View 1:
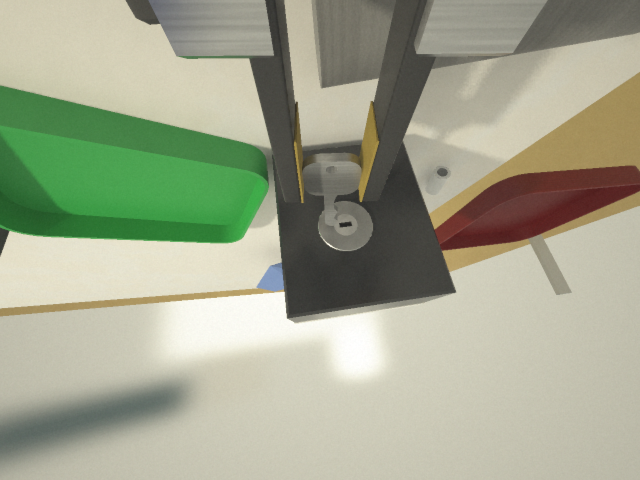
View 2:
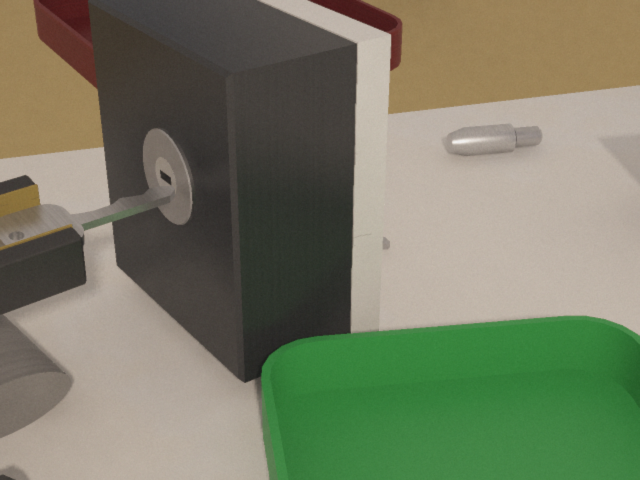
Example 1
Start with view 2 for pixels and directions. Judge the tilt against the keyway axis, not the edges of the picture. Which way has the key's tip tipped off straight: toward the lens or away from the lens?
Away from the lens, by 2.5°.

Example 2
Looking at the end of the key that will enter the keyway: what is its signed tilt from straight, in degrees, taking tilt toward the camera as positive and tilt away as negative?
-2.5°

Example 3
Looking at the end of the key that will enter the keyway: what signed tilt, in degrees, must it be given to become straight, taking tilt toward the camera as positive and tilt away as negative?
2.5°

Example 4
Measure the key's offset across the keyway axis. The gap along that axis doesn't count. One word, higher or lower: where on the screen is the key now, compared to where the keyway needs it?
lower

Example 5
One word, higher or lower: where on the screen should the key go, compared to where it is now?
higher

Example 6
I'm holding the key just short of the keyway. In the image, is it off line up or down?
down

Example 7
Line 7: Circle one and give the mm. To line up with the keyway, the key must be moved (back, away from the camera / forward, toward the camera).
Back, away from the camera, 6.1 mm

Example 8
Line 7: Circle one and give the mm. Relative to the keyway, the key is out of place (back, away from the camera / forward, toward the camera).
Forward, toward the camera, 6.1 mm

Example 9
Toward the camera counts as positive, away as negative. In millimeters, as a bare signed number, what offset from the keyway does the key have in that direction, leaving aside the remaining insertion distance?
6.1
